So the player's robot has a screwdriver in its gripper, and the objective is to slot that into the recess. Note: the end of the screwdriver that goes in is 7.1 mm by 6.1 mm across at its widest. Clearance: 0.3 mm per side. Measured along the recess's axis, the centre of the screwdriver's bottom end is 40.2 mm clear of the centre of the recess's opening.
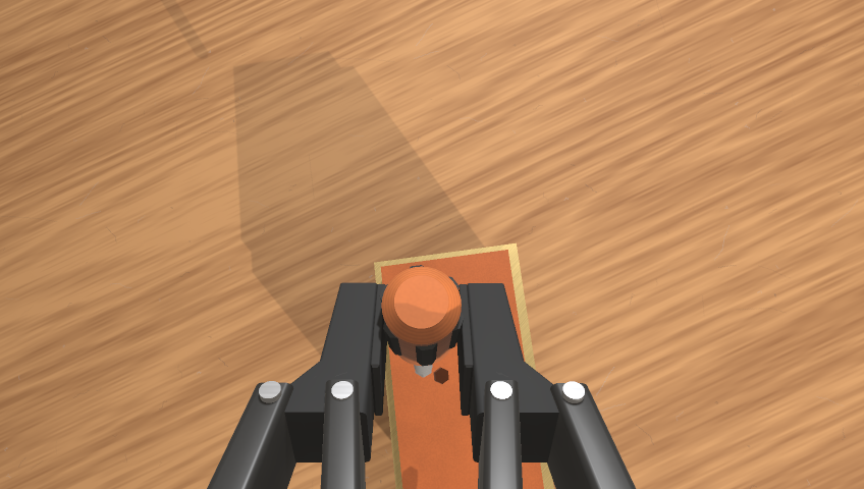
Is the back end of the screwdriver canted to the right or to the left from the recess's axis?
Right
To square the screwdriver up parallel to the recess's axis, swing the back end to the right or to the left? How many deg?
Left, 6.0°
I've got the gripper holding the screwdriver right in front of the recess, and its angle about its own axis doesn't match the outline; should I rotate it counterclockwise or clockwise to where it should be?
Rotate it 6.3° counterclockwise.
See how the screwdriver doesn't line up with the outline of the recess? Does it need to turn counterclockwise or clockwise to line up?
counterclockwise
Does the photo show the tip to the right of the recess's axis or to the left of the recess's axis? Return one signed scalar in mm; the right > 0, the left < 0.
-3.7
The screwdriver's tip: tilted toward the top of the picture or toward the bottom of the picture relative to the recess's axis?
Down
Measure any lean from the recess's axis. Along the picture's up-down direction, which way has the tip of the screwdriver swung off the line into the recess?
Downward
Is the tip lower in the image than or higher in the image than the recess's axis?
Higher
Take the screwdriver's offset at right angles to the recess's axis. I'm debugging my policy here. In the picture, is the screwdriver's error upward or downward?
Upward
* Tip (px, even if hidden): (423, 368)
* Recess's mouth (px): (441, 375)
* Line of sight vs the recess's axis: 4.7°
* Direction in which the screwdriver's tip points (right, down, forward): [0.00, 0.33, 0.94]
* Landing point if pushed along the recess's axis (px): (433, 370)
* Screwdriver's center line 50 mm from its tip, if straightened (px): (405, 364)
